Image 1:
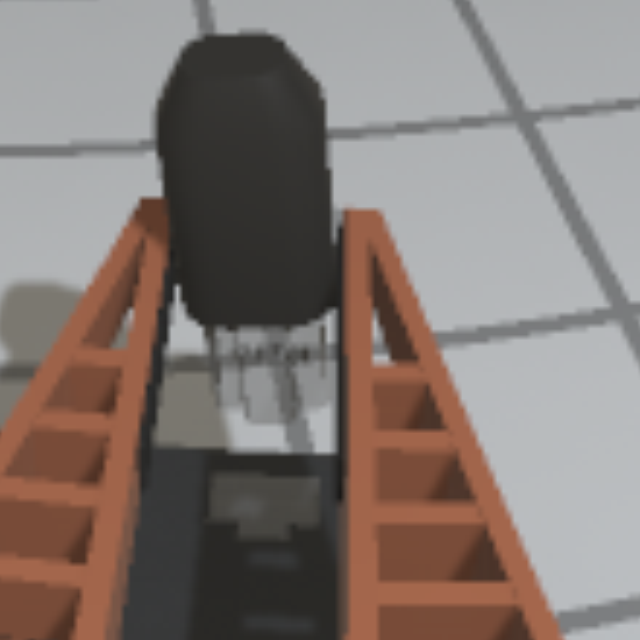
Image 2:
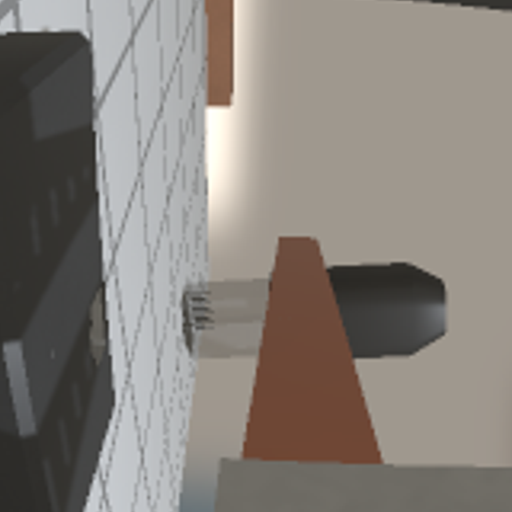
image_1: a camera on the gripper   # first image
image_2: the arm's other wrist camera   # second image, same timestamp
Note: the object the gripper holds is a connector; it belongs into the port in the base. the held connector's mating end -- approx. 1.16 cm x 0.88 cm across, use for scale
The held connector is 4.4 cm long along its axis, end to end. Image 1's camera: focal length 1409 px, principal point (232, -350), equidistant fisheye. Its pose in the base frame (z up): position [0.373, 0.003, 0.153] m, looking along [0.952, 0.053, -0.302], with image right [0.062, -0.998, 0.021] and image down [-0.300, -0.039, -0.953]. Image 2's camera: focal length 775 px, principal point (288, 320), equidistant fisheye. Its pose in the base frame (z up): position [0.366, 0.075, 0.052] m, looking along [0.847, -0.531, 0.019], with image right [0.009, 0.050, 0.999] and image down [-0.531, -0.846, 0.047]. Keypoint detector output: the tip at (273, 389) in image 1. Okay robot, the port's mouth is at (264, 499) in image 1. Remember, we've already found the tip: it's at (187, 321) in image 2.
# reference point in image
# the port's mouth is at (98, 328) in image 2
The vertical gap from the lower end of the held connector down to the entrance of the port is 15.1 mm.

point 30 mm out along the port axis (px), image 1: (275, 317)
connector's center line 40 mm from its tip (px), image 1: (237, 95)
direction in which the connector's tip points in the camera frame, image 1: [0.10, 0.95, 0.29]
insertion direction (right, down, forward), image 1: [-0.02, 0.95, 0.30]
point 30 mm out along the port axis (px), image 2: (272, 336)
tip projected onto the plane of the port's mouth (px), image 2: (103, 317)
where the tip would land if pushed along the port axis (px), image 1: (268, 474)
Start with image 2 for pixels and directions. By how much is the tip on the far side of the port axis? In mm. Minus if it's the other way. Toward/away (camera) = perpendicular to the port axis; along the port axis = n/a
+3.2
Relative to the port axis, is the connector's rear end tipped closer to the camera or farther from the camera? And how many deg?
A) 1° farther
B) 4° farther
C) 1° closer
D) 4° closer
D
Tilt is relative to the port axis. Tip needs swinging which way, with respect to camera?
Toward the camera.
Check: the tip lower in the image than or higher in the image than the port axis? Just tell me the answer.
higher
